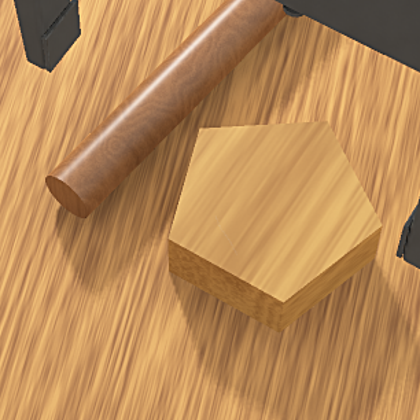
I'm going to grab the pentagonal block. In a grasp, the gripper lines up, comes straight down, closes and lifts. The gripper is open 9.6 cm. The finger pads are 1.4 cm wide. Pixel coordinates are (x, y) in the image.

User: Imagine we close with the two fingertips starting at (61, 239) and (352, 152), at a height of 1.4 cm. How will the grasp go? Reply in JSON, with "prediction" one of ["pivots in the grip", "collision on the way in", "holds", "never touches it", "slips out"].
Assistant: {"prediction": "holds"}
